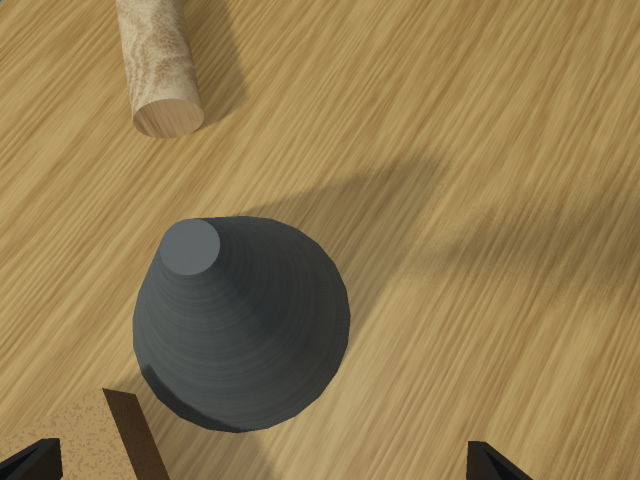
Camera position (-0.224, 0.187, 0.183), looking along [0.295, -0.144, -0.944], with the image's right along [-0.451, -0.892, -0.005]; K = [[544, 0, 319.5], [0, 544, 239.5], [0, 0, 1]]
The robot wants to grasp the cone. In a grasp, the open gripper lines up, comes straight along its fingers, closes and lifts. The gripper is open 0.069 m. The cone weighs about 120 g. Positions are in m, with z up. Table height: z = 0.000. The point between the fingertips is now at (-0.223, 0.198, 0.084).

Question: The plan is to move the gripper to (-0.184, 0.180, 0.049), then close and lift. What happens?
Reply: It's held firmly, and lifts cleanly.

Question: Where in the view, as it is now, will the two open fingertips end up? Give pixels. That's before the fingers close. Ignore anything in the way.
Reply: (141, 271) and (410, 273)

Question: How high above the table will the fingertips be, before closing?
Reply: 0.049 m

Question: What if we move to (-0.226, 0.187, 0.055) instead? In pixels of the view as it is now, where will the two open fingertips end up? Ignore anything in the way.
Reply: (169, 440) and (482, 442)
